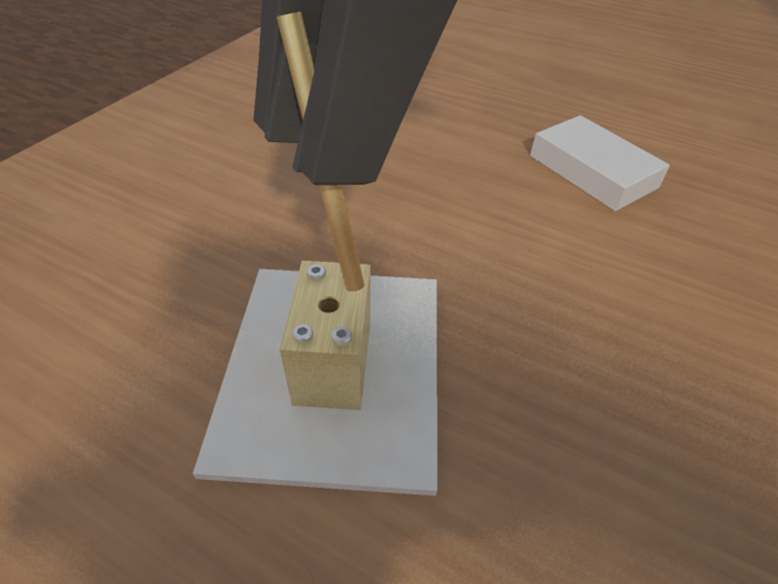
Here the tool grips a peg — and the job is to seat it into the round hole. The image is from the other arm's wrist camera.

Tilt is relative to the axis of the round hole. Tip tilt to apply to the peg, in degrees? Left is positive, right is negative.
+9.6°
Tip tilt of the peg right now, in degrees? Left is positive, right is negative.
-9.6°
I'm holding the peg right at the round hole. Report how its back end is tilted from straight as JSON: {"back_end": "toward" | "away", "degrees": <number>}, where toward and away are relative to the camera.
{"back_end": "away", "degrees": 18.1}
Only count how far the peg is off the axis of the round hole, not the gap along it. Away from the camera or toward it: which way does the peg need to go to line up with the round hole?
away
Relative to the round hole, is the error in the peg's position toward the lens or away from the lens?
Toward the lens
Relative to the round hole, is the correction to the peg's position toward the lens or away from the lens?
Away from the lens
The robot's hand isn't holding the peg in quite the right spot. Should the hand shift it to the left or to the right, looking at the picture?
It should shift it to the left.
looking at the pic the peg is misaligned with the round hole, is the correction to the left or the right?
to the left
